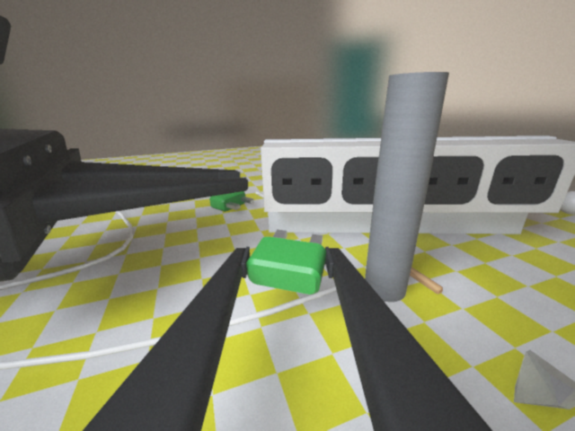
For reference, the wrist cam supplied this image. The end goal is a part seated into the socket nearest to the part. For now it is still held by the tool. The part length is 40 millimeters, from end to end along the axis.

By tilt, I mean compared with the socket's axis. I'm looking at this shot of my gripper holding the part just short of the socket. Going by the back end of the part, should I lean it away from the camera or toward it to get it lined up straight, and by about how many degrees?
Toward the camera, 6°
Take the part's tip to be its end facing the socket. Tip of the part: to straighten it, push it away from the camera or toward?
Away
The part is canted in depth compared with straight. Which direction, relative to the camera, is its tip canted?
Toward the camera
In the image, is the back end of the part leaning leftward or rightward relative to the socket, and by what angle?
Leftward, 12°
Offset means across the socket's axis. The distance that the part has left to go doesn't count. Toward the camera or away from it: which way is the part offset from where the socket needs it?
Away
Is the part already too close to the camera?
No
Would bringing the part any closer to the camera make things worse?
No
